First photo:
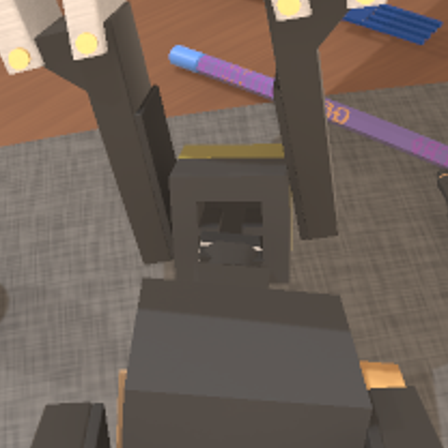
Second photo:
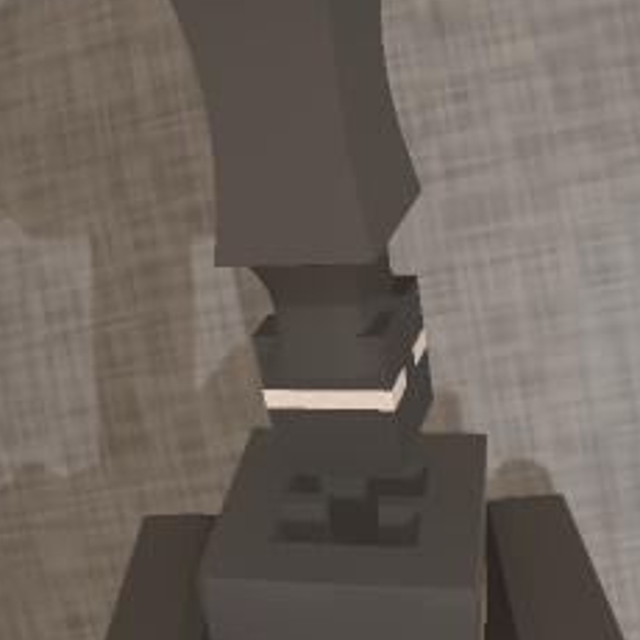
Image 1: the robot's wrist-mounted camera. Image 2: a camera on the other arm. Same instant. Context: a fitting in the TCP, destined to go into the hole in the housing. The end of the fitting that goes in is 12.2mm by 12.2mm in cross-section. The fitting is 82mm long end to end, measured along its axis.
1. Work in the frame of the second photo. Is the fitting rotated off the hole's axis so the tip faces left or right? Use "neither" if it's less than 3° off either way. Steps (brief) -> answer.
Tip at (361,446)
30 mm back along its center line: (310,154)
If it were straight, that would be at (344,153)
The difference has a component of 34.1 px left
At about 11.64 px/mm, that's 34.1 / 11.64 = 2.9 mm
Its tail end leans asin(2.9 / 30) = 6° that way, so its tip points right
Answer: Right
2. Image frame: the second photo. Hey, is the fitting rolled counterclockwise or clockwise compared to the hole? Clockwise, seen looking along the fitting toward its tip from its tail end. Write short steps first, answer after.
Across its tip, its midline runs from (312,445) to (412,448)
Matched to the hole, that would run from (310,449) to (413,443)
So it's rolled about 9° clockwise
Answer: Clockwise
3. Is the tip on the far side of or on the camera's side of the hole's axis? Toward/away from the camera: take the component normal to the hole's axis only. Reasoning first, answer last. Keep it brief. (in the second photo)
The second photo: tip at (361,446), hole at (352,500)
The first photo: tip at (227,256), hole at (230,231)
Let g be the gap along the axis, d the offset away from the second photo's camera, and s the offset to the right in the second photo
s ≈ 1.3 mm
In the second photo it looks 5.1 mm out along the axis: 0.81 g + 0.58 d = 5.1
In the first photo it looks 5.3 mm out along the axis: 0.38 g + 0.84 d + 0.38 s = 5.3
Solving: g = 3.3 mm, d = 4.2 mm
Answer: Far side
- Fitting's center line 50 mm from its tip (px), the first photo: (231,376)
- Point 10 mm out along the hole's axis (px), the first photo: (226,249)
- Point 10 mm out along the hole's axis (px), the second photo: (345,411)
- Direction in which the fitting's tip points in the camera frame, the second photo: [0.11, 0.85, 0.52]
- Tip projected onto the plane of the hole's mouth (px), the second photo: (363,474)
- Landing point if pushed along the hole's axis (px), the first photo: (228,250)
